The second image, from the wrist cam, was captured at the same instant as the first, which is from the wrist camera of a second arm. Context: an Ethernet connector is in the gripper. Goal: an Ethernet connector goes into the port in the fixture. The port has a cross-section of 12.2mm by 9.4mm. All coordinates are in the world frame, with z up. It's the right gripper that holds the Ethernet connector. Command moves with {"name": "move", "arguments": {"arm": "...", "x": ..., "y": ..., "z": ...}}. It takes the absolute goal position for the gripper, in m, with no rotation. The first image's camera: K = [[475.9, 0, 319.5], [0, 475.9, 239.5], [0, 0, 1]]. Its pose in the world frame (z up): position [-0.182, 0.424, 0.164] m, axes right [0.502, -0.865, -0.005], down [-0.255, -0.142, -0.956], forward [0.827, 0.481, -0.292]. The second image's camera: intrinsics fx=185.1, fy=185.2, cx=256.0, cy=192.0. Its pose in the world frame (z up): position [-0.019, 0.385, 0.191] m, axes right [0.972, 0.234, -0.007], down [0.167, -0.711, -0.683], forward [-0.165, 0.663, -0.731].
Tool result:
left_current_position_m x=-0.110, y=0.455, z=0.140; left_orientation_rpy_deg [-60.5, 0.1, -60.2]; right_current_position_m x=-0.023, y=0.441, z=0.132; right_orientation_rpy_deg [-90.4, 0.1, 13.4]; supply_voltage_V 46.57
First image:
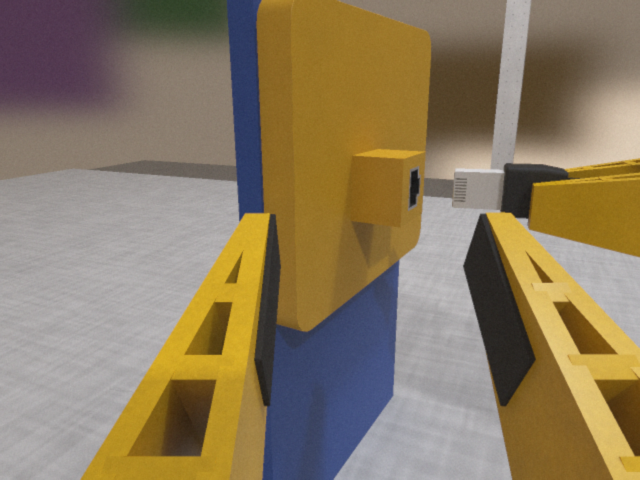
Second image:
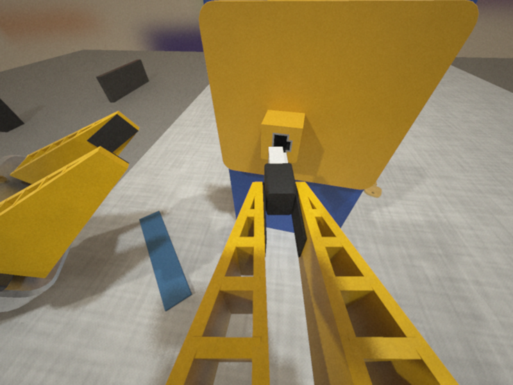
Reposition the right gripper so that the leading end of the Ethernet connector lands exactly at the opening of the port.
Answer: {"name": "move", "arguments": {"arm": "right", "x": -0.022, "y": 0.455, "z": 0.131}}
